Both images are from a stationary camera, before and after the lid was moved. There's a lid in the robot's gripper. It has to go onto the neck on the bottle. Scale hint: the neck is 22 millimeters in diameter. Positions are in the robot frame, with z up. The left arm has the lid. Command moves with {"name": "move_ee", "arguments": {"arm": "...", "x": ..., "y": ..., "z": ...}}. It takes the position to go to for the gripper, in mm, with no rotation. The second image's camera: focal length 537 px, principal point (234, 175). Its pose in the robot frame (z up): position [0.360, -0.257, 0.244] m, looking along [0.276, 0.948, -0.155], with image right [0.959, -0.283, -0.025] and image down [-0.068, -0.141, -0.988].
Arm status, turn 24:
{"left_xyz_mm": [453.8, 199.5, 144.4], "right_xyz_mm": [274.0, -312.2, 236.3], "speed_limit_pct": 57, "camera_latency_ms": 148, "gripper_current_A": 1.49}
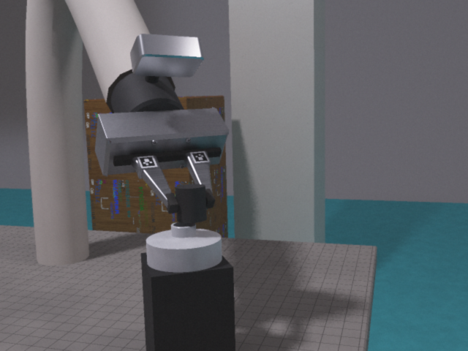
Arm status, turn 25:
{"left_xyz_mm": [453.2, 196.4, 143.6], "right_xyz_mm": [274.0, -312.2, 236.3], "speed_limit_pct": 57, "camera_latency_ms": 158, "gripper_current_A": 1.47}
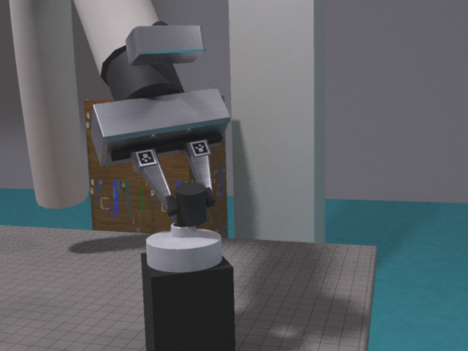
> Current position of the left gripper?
[453.2, 196.4, 143.6]

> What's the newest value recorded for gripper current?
1.47 A
